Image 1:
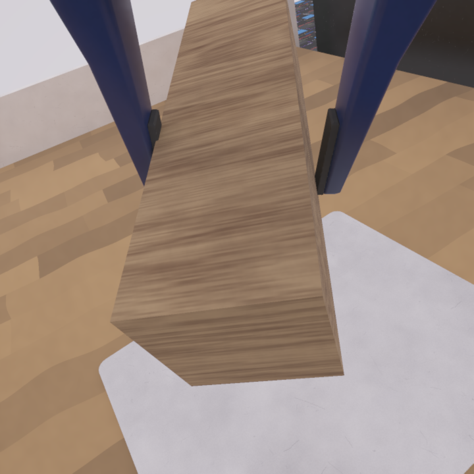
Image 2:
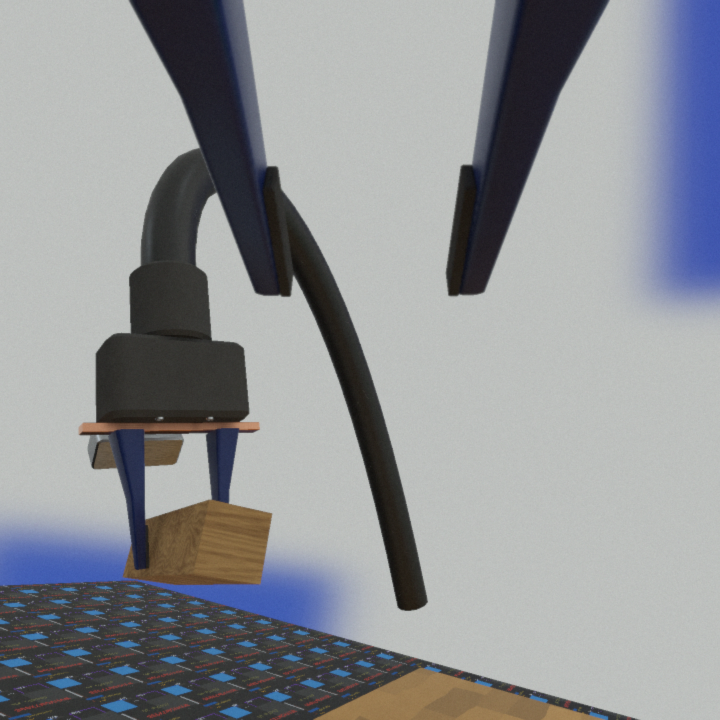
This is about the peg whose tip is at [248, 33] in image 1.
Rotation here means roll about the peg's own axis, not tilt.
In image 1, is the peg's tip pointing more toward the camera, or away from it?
away
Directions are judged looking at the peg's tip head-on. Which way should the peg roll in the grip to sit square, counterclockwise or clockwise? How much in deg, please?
counterclockwise, 17°
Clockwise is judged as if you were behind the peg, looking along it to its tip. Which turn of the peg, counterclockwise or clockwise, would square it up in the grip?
clockwise
